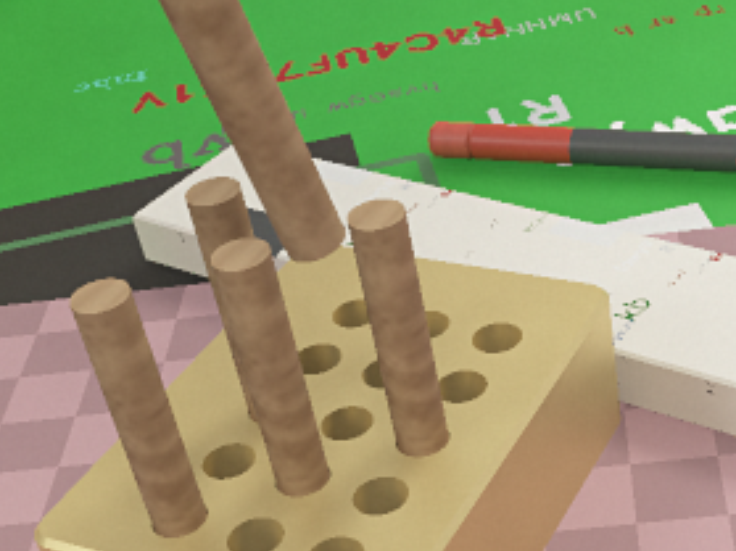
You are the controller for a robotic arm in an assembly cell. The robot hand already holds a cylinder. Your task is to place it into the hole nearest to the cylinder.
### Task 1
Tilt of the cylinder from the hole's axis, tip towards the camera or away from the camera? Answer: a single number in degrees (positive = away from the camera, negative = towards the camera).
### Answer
2.6
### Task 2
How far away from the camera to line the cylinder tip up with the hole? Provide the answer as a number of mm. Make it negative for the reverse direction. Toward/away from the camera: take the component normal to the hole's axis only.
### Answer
0
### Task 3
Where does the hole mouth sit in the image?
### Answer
x=380, y=495
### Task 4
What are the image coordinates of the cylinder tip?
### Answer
x=316, y=242
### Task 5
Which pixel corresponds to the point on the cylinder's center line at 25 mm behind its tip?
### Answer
x=224, y=51
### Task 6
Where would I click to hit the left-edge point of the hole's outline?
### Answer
x=352, y=502
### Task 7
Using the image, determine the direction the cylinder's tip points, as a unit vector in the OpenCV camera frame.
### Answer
[0.29, 0.67, 0.68]
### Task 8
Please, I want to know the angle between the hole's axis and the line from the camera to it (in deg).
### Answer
49.5 degrees
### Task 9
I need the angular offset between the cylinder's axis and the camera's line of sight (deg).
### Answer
57.6 degrees
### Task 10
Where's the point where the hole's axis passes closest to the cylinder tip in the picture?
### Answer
x=320, y=242
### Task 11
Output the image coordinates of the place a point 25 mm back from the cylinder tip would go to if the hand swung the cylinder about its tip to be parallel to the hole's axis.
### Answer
x=266, y=34
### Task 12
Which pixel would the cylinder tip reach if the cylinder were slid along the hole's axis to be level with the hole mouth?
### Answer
x=377, y=494
